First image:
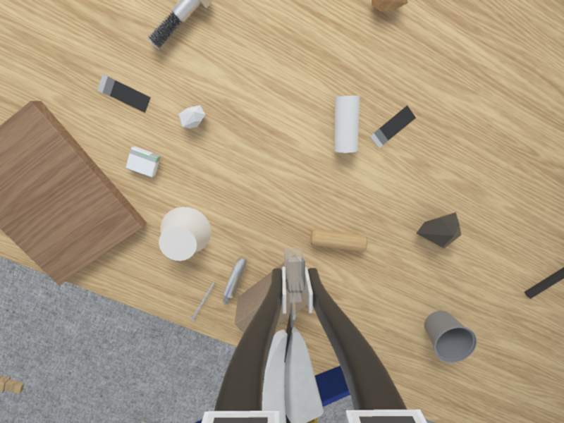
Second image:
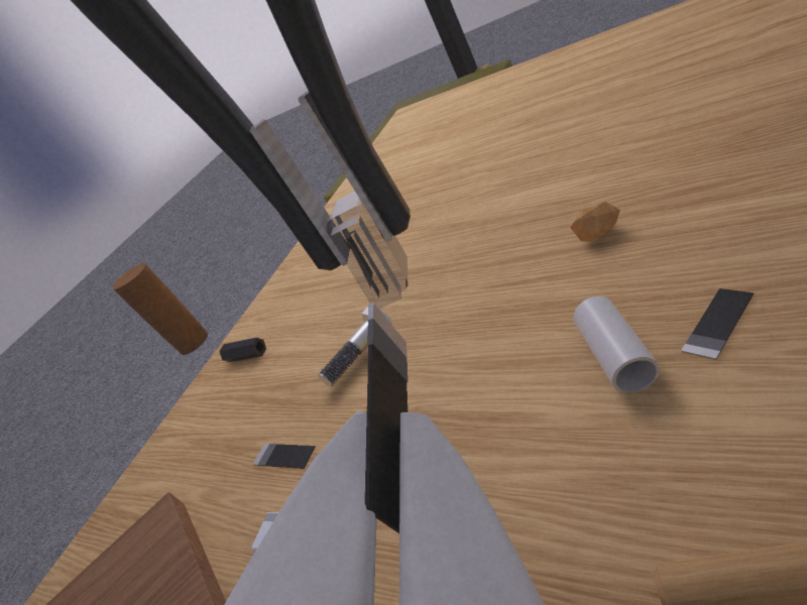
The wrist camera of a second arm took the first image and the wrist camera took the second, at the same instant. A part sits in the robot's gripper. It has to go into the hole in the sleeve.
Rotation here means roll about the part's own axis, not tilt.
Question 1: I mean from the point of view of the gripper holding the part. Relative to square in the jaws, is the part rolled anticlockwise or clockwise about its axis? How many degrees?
Anticlockwise, 27.2°
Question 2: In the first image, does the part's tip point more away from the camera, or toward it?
Toward
